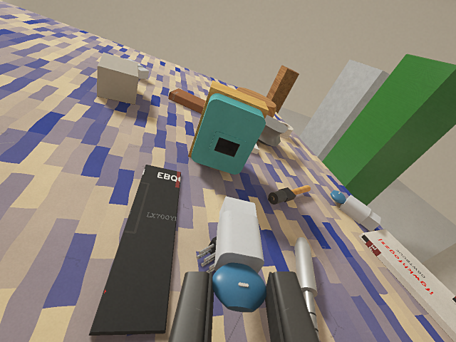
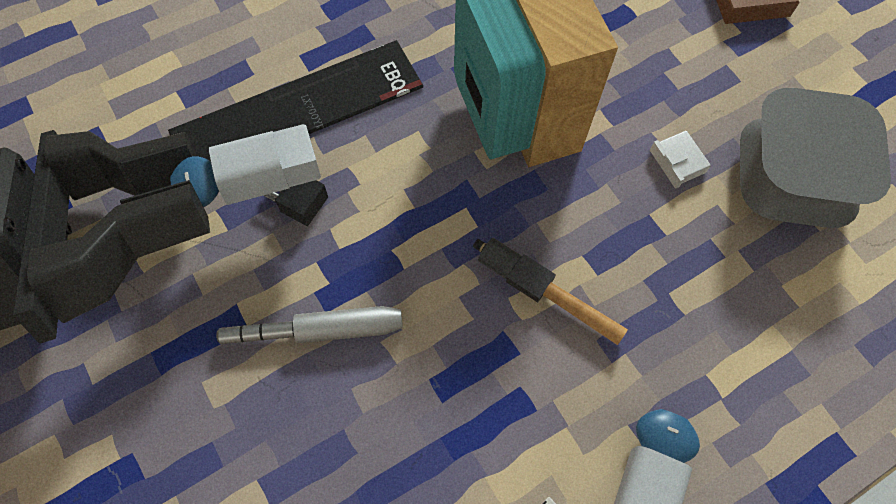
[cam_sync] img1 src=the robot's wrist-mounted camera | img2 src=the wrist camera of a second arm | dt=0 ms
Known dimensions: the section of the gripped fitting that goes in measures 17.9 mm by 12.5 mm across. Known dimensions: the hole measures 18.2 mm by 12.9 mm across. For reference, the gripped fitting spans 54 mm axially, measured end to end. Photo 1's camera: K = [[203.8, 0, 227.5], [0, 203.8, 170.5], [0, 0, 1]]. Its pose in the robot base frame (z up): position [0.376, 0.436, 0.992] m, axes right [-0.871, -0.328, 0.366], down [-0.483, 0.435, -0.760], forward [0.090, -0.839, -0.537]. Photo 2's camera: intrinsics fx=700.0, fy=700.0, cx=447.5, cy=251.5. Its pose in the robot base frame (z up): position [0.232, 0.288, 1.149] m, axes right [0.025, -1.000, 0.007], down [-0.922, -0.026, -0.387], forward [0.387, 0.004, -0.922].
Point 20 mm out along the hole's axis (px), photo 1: (226, 159)
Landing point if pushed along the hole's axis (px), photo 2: (479, 103)
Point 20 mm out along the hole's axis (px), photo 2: (426, 103)
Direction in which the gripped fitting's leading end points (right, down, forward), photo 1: [0.01, -0.56, 0.83]

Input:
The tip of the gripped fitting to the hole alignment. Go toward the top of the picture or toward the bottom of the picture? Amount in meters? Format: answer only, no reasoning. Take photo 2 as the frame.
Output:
Up, 0.006 m

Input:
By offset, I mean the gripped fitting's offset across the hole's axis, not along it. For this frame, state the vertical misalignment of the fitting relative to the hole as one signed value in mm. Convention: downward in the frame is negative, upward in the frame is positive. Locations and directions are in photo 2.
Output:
-6 mm

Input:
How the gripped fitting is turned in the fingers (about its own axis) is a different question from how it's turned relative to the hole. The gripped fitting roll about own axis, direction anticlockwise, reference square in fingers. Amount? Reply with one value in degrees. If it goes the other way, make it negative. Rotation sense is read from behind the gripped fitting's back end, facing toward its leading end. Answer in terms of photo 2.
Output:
-17
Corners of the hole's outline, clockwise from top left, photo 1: (219, 137), (239, 144), (233, 156), (214, 150)
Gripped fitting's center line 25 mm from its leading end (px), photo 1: (238, 242)

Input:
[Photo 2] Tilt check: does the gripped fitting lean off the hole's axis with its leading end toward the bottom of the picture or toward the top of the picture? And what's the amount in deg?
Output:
Down, 1 deg

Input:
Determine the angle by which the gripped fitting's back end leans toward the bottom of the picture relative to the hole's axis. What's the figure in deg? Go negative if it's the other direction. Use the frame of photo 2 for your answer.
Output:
-1
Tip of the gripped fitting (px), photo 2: (313, 151)
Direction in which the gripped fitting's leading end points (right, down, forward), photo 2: [0.95, -0.28, 0.14]
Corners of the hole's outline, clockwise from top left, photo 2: (466, 62), (482, 98), (480, 117), (465, 82)
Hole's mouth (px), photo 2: (473, 90)
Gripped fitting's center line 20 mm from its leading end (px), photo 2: (262, 164)

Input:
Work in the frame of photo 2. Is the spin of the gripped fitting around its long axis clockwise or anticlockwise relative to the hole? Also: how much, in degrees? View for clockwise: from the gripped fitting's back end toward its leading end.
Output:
Anticlockwise, 5 deg

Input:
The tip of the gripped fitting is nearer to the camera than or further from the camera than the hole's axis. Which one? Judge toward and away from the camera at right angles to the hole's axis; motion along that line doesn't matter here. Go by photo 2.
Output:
Nearer
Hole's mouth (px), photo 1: (226, 147)
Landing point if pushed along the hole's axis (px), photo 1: (234, 150)
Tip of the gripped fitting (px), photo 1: (237, 206)

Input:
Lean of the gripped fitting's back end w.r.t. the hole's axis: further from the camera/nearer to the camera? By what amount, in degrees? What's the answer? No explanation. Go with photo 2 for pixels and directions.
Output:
0 deg
